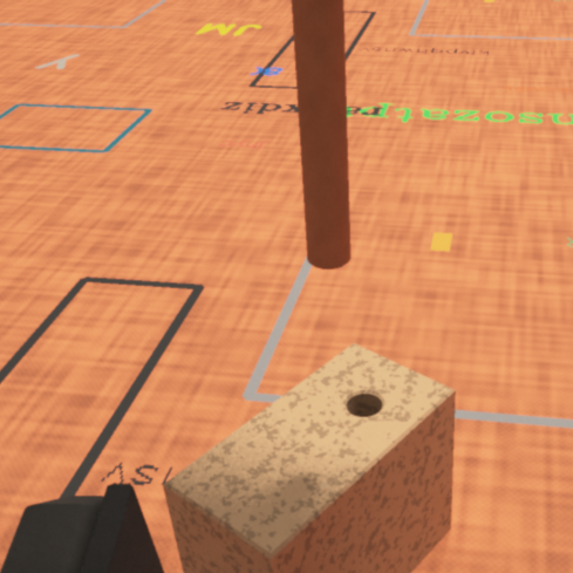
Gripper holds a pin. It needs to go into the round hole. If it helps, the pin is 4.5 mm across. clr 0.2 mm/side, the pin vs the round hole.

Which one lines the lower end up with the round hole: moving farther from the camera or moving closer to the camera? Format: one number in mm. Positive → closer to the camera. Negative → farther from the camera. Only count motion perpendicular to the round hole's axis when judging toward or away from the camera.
-11.1
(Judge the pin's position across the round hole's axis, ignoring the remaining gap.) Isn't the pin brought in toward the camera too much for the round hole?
Yes
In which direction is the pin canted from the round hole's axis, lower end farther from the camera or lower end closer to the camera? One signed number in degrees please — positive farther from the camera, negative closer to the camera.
0.4
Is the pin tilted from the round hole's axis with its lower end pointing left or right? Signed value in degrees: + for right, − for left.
-1.1
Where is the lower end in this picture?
(329, 259)
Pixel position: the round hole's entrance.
(364, 403)
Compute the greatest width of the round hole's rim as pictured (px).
36 px
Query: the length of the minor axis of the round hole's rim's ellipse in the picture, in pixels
24 px
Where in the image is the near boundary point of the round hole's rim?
(365, 415)
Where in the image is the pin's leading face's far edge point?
(328, 248)
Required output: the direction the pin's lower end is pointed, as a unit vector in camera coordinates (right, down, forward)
[-0.01, 0.83, 0.55]
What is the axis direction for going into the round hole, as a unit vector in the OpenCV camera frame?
[0.01, 0.84, 0.55]
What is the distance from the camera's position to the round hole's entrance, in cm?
11.2 cm
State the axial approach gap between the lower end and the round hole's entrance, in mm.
29.1 mm
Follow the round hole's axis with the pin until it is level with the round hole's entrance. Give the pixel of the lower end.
(343, 464)
